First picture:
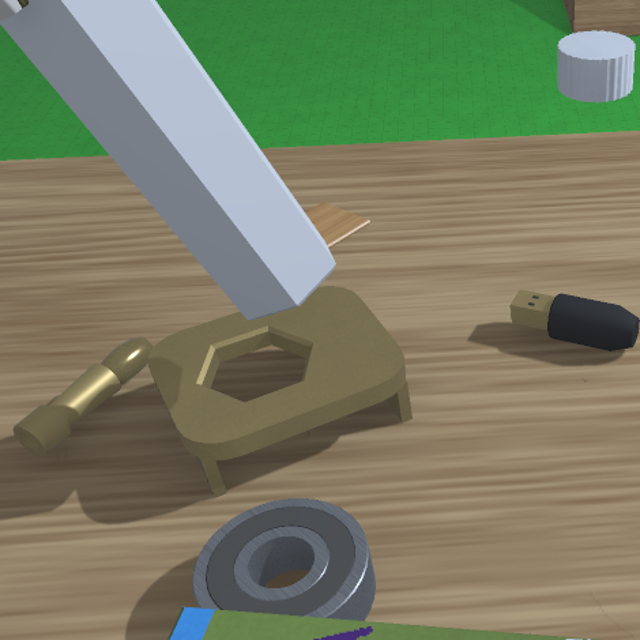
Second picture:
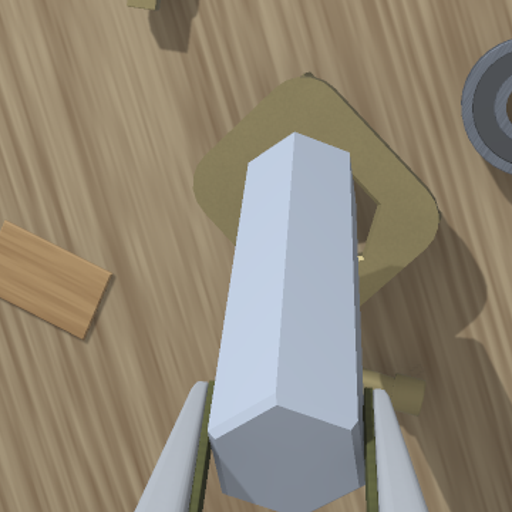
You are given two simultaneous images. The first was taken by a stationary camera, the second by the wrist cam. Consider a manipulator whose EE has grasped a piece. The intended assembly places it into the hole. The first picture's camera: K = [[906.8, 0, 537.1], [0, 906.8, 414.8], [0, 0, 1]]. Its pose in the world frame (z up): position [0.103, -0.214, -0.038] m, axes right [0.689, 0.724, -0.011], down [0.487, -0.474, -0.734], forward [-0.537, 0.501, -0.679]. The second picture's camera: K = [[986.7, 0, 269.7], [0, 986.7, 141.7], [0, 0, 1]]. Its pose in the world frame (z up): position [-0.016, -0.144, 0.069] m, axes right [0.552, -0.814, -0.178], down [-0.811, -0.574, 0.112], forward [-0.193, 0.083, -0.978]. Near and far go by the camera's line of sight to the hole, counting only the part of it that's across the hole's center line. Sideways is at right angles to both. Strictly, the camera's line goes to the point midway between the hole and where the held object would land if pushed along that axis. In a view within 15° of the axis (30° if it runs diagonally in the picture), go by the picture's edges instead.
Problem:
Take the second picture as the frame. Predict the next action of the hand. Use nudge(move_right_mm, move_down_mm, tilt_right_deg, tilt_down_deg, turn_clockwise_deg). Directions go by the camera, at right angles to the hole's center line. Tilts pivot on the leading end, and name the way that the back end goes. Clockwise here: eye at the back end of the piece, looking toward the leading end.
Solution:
nudge(2.3, 13.1, -6, -22, 22)
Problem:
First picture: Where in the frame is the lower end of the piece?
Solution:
[290, 283]
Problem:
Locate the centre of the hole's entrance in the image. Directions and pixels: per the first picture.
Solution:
[256, 362]
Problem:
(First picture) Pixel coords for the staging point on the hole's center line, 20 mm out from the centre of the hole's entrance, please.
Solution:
[237, 296]
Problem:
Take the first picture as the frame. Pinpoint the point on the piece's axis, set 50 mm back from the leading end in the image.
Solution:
[144, 92]
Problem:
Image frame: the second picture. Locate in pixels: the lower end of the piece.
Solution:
[302, 180]
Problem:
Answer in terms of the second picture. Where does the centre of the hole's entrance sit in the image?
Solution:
[324, 216]
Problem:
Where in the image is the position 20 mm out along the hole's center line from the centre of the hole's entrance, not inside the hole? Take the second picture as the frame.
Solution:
[314, 232]
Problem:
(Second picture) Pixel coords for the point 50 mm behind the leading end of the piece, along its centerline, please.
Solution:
[295, 313]
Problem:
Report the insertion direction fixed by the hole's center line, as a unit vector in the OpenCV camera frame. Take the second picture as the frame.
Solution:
[0.18, -0.11, 0.98]
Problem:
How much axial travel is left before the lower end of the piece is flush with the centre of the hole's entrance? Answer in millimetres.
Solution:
23.9 mm
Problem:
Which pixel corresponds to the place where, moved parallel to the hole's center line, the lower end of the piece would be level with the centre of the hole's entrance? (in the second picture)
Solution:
[316, 166]
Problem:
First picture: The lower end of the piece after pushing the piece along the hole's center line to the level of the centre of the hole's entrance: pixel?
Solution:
[308, 363]
